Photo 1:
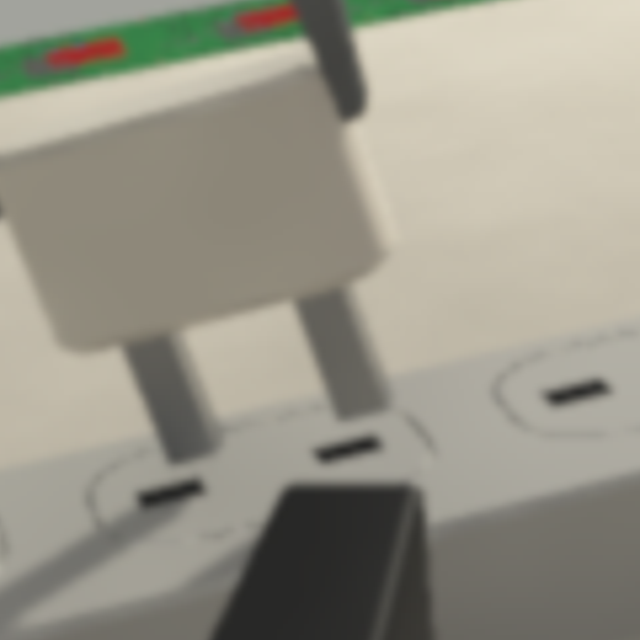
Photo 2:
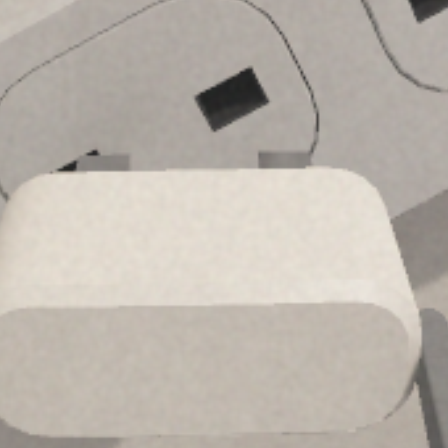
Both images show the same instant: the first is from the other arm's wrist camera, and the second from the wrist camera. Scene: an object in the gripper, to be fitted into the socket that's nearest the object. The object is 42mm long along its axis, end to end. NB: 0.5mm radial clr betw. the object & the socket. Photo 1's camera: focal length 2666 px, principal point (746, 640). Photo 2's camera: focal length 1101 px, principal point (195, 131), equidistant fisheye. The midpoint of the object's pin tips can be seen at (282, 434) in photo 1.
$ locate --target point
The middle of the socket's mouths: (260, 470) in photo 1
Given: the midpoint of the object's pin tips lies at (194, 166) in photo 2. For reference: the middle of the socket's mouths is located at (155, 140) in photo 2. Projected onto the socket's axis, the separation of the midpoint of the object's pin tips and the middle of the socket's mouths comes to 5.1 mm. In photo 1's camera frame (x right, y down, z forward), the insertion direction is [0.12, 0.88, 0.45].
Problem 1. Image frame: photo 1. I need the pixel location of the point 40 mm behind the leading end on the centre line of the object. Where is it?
(159, 115)
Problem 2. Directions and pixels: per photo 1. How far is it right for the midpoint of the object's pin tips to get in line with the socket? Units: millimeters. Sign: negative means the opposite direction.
-3.5
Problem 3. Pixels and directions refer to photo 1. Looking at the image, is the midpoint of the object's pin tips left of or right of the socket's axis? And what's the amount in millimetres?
Right, 3.5 mm
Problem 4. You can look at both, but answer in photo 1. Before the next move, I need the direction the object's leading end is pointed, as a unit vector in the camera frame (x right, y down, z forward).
[0.28, 0.88, 0.38]
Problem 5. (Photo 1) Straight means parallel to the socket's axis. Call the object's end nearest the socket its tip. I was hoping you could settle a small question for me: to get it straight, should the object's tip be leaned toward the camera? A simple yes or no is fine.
No
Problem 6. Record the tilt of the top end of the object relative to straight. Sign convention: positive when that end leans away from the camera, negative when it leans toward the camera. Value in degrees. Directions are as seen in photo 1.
6°
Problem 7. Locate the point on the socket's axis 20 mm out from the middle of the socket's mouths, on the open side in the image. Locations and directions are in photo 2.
(181, 223)
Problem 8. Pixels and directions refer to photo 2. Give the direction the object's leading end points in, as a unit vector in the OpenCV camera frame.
[0.00, -0.42, 0.91]
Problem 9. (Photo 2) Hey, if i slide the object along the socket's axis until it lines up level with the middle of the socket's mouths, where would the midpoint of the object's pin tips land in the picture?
(187, 147)
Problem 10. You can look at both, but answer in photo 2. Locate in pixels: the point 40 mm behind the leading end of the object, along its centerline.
(194, 361)
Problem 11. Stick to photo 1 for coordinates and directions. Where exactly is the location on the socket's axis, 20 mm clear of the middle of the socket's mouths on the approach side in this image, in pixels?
(226, 316)
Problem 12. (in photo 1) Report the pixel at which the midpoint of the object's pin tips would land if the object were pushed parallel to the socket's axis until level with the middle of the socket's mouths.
(290, 473)
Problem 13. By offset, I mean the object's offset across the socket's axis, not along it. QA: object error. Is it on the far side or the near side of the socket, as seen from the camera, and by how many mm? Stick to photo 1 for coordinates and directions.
Near side, 2.6 mm
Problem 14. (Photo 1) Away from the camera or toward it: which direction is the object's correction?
Away from the camera.
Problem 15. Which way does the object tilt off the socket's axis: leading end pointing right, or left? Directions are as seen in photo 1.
Right
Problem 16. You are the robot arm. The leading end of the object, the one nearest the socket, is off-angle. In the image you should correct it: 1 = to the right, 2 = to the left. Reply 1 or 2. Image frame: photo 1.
2
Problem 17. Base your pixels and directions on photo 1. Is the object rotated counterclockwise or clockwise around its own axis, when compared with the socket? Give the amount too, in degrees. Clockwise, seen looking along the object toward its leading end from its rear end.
Clockwise, 26°
